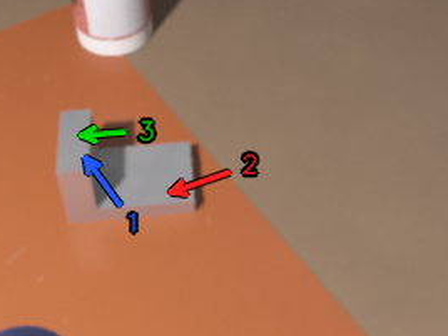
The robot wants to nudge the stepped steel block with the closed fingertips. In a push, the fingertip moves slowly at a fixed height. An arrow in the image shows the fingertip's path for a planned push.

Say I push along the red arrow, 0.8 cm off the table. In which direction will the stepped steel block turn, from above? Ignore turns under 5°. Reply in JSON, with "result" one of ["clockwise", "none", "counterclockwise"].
{"result": "clockwise"}
